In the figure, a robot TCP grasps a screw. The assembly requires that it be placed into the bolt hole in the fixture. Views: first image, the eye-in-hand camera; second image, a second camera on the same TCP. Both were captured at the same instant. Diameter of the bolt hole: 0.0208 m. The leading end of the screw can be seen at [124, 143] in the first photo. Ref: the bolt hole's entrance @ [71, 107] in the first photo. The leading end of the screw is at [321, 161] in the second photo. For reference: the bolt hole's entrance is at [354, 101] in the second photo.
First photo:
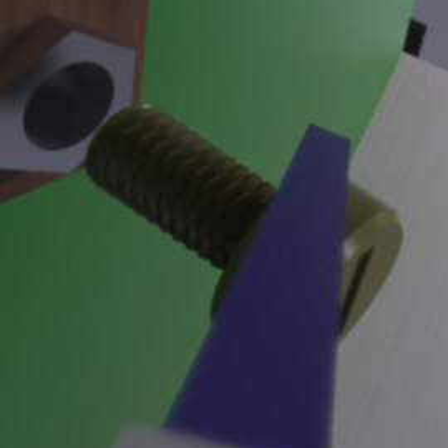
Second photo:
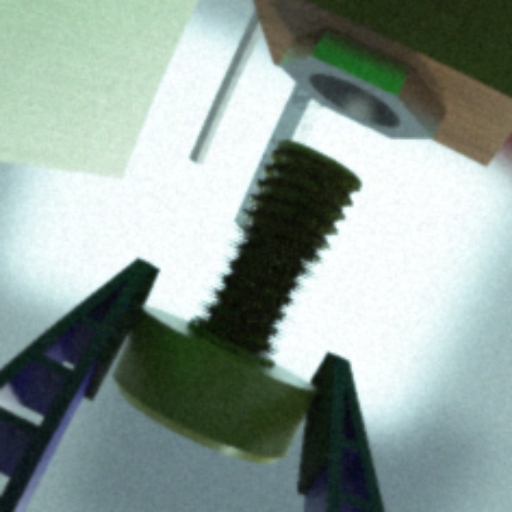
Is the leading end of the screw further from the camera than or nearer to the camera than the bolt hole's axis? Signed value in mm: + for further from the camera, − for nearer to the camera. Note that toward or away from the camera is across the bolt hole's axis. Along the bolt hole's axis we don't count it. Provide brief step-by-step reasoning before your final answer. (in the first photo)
The first photo: tip at [124, 143], bolt hole at [71, 107]
The second photo: tip at [321, 161], bolt hole at [354, 101]
Let g be the gap along the axis, d the offset away from the first photo's camera, and s the offset downward in the first photo
s ≈ 0.1 mm
In the first photo it looks 11.2 mm out along the axis: 0.79 g + 0.61 d = 11.2
In the second photo it looks -0.1 mm across the axis (right is positive): -0.62 d - 0.78 s = -0.1
Solving: g = 14.1 mm, d = 0.0 mm
So: 0.0
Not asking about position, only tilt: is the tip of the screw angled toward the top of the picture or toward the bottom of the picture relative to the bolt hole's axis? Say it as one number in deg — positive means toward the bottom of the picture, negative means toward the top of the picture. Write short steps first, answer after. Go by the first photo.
Tip at [124, 143]
50 mm back along its center line: [323, 279]
If it were straight, that would be at [324, 278]
The difference has a component of 1.5 px toward the bottom of the picture
At about 5.27 px/mm, that's 1.5 / 5.27 = 0.3 mm
Its back end leans asin(0.3 / 50) = 0° that way
So: 0
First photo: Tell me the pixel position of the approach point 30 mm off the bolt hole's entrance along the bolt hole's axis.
[186, 185]
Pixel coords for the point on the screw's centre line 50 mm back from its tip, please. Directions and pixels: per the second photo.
[209, 392]
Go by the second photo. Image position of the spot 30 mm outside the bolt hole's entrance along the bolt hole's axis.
[284, 234]
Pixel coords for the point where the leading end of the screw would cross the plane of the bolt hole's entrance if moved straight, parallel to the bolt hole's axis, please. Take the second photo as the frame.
[353, 100]
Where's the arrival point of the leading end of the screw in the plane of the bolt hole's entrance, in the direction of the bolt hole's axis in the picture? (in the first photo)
[71, 107]
